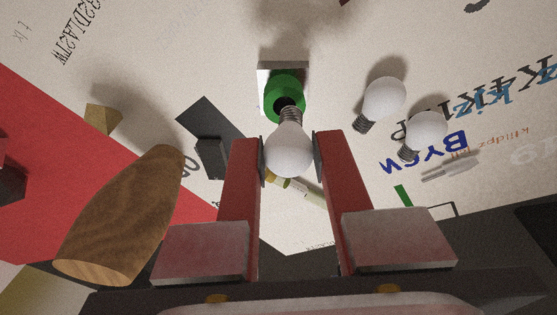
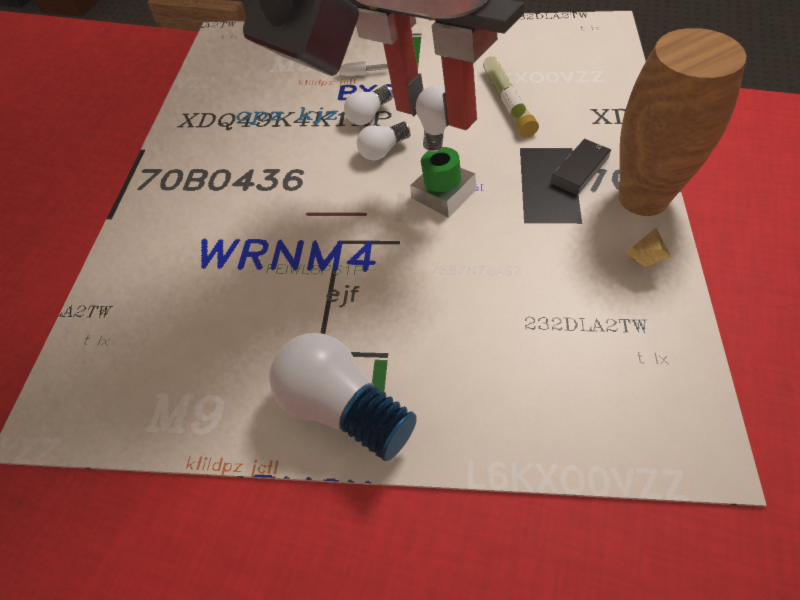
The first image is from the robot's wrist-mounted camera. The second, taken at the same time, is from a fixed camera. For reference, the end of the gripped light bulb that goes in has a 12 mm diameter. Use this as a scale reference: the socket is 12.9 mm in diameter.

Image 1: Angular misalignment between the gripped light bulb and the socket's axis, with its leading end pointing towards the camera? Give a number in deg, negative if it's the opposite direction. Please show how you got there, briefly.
Leading end at (291, 113)
30 mm back along its center line: (287, 159)
If it were straight, that would be at (296, 152)
The difference has a component of 7.0 px farther from the camera
At about 1.71 px/mm, that's 7.0 / 1.71 = 4.1 mm
Its back end leans asin(4.1 / 30) = 8° that way, so its leading end points closer to the camera
Final answer: +8

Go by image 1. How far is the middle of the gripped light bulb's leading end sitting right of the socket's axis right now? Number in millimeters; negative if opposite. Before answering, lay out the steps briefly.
Leading end at (291, 113), socket at (284, 107)
Gap along the axis ≈ 9.3 mm
Pushed straight in, it lands at (290, 104)
Its miss has a component of 5.9 px right
Scale that way ≈ 1.83 px/mm
Offset = 5.9 / 1.83 = 3.2 mm
Final answer: +3.2

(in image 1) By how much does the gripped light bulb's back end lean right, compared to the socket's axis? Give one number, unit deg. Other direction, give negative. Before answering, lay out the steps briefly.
Leading end at (291, 113)
30 mm back along its center line: (287, 159)
If it were straight, that would be at (296, 152)
The difference has a component of 9.1 px left
At about 2.35 px/mm, that's 9.1 / 2.35 = 3.9 mm
Its back end leans asin(3.9 / 30) = 7° that way, so its leading end points right
Final answer: -7

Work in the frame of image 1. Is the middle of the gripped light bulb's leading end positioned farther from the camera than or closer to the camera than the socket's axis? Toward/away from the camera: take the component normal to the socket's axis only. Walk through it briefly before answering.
Image 1: leading end at (291, 113), socket at (284, 107)
Image 2: leading end at (432, 146), socket at (439, 159)
Let g be the gap along the axis, d the offset away from image 1's camera, and s the offset to the right in image 1
s ≈ 3.2 mm
In image 1 it looks 3.7 mm out along the axis: 0.51 g + 0.86 d - 0.02 s = 3.7
In image 2 it looks 8.0 mm out along the axis: 0.79 g + 0.49 d + 0.37 s = 8.0
Solving: g = 9.4 mm, d = -1.2 mm
Final answer: closer
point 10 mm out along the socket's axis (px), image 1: (285, 117)
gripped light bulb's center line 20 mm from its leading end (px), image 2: (435, 116)
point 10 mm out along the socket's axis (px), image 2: (438, 145)
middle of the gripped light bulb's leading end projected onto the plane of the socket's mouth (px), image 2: (434, 158)
